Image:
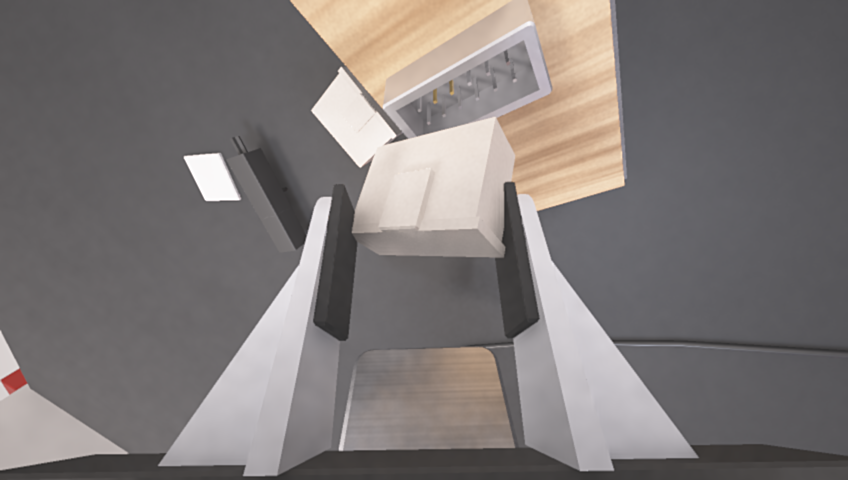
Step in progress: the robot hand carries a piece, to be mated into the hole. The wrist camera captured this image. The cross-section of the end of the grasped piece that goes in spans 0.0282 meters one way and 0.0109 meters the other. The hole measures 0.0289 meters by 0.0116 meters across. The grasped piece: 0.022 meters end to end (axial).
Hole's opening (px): [465, 100]
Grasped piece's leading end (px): [442, 150]
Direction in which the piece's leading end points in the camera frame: [0.23, -0.91, 0.34]
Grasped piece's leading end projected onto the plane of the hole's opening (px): [441, 116]
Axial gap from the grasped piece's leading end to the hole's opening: 10.4 mm
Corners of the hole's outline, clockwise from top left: [395, 110], [523, 39], [539, 89], [423, 144]
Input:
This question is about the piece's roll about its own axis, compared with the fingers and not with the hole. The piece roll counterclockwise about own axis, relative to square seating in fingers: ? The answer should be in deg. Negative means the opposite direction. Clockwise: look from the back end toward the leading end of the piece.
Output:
33
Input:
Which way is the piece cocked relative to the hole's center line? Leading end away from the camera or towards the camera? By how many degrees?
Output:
7 deg towards
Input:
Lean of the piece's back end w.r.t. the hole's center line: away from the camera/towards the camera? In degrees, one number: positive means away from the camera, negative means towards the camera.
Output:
7
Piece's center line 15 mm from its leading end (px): [426, 211]
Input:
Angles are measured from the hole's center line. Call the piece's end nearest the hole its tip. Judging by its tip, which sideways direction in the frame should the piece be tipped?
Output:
Left
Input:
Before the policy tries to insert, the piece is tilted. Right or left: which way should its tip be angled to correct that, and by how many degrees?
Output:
Left, 14 degrees
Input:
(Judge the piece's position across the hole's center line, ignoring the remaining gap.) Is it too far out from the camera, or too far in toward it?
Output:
Too far out from the camera, 3.6 mm.
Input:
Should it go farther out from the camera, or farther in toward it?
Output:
Farther in toward the camera, 3.6 mm.
